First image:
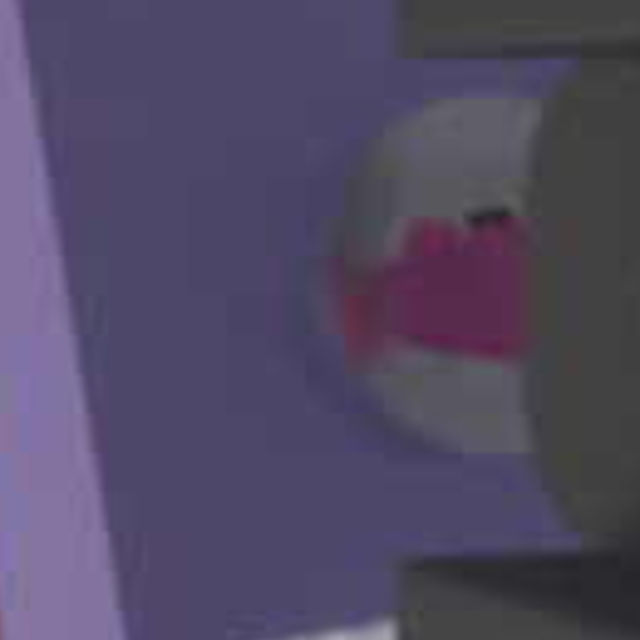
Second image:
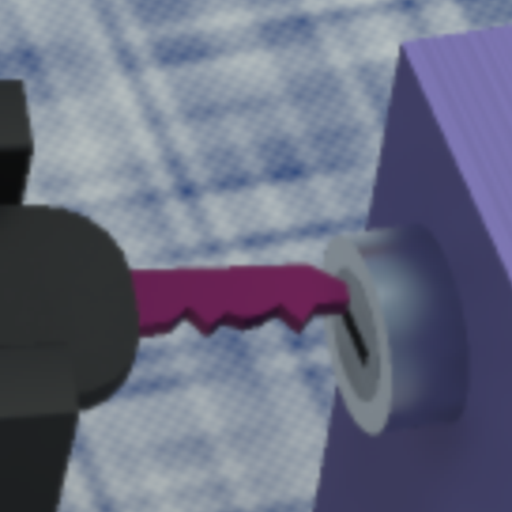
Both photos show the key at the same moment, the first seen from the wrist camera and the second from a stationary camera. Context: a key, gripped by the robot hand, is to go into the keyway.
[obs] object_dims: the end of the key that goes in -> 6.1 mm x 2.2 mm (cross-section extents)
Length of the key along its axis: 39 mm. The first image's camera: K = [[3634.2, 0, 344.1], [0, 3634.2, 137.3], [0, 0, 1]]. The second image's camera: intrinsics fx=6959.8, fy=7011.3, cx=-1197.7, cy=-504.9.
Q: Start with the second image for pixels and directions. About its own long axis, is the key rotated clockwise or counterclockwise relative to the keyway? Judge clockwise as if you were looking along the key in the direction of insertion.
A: Clockwise
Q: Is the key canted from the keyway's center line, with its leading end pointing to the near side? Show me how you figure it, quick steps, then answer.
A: If it were straight, the key would be seen about 73° from end-on
It's seen about 78° from end-on
Its tail end leans 78 - 73 = 5° to the far side, so its leading end points to the near side
Answer: Yes
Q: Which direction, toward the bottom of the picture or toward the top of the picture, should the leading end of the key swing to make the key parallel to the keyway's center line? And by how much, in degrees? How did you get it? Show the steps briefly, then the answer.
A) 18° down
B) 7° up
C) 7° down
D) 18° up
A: Leading end at (346, 298)
30 mm back along its center line: (11, 310)
If it were straight, that would be at (22, 349)
The difference has a component of 40.6 px toward the top of the picture
At about 11.4 px/mm, that's 40.6 / 11.4 = 3.6 mm
Its tail end leans asin(3.6 / 30) = 7° that way, so its leading end points toward the bottom of the picture
Answer: B
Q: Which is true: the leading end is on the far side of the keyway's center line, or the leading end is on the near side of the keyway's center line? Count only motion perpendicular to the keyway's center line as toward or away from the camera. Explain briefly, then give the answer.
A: The second image: leading end at (346, 298), keyway at (355, 334)
The first image: leading end at (400, 279), keyway at (499, 273)
Let g be the gap along the axis, d the offset away from the second image's camera, and s the offset downward in the second image
s ≈ -3.3 mm
In the second image it looks 0.2 mm out along the axis: 0.95 g + 0.3 d = 0.2
In the first image it looks -1.1 mm across the axis (down is positive): 0.71 d - 0.7 s = -1.1
Solving: g = 1.7 mm, d = -4.8 mm
Answer: Near side
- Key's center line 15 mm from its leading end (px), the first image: (518, 291)
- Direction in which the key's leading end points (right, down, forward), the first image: [-0.33, 0.00, 0.94]
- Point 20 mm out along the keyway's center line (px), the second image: (141, 368)
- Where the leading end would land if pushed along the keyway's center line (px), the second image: (365, 295)
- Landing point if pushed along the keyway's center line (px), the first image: (388, 283)
